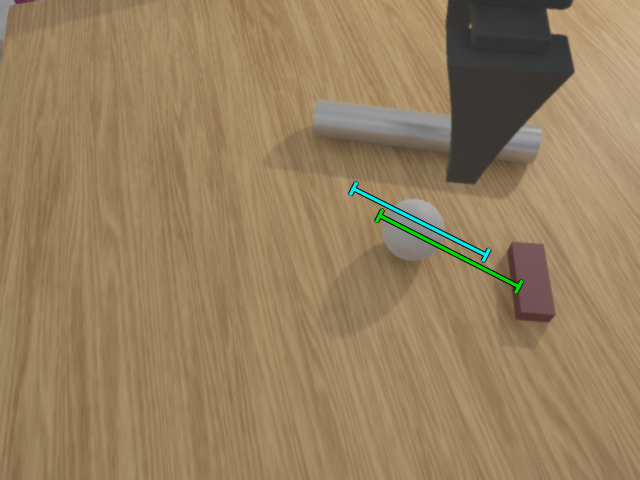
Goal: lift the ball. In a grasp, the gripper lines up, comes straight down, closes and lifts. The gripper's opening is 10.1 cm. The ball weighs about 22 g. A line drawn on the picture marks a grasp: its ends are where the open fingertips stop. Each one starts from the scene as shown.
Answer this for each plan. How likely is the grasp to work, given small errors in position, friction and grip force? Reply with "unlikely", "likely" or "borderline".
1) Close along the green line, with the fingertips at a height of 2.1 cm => likely
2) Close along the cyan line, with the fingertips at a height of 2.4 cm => likely
